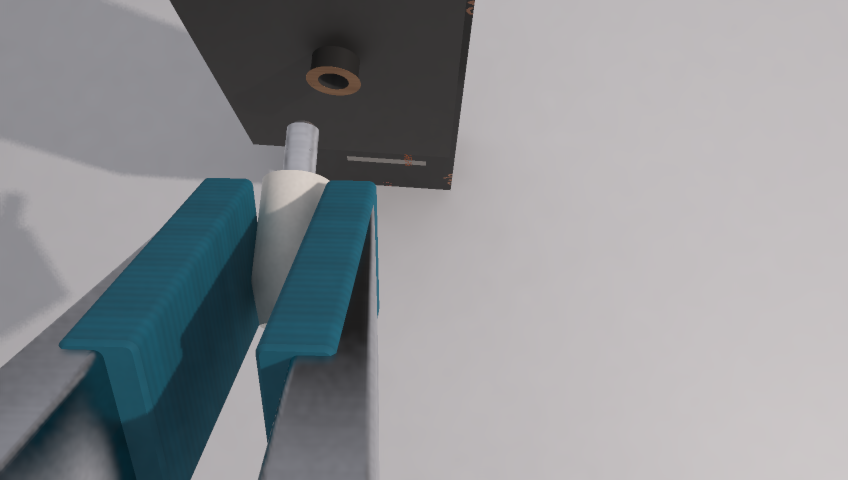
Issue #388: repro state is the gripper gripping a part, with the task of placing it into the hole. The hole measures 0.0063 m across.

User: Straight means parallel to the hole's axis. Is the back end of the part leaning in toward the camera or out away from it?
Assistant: toward

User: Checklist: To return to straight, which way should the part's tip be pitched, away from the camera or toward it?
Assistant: The tip should be pitched 2° toward the camera.

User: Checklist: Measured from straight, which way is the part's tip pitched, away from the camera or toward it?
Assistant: The tip is pitched 2° away from the camera.

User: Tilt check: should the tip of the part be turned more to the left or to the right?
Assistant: right

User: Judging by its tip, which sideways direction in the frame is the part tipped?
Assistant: Left

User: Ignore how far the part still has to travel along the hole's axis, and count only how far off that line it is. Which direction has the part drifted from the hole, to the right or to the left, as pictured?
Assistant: It has drifted to the left.

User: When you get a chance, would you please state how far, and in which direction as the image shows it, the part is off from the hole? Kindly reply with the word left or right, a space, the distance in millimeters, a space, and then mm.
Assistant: left 4.4 mm

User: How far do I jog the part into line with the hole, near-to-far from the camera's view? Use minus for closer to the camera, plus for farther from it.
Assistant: +14.2 mm

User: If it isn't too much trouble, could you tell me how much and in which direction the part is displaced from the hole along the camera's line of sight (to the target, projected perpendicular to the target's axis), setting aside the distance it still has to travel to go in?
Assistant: 14.2 mm toward the camera

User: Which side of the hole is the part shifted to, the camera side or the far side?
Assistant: The camera side, 14.2 mm.
